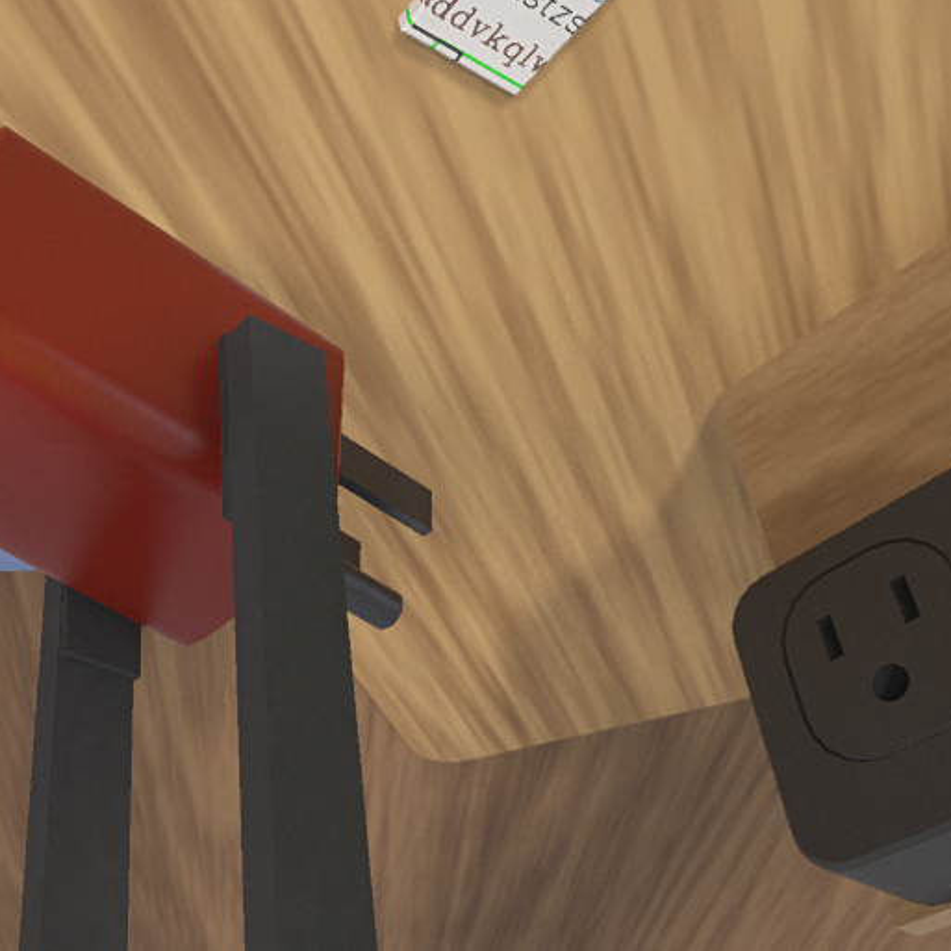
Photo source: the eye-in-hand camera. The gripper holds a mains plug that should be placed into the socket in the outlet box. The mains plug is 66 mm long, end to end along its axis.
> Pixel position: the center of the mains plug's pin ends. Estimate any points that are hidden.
(392, 573)
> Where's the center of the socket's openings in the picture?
(877, 648)
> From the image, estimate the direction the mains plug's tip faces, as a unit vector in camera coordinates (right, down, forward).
[0.80, 0.48, 0.35]
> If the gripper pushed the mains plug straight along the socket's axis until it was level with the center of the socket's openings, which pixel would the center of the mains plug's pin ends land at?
(847, 770)
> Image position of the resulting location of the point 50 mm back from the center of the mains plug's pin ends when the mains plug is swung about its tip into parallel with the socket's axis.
(22, 413)
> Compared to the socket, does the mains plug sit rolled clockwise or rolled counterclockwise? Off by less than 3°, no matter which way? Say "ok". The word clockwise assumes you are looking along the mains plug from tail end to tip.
ok
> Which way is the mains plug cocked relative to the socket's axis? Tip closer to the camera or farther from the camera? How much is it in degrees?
closer, 5.8°
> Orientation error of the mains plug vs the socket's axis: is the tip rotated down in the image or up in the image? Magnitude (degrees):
down, 6.2°
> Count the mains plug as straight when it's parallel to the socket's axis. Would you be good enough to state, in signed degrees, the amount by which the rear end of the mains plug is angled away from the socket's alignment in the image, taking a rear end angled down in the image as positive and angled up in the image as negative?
-6.2°
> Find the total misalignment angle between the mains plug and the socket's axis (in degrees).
8.5°
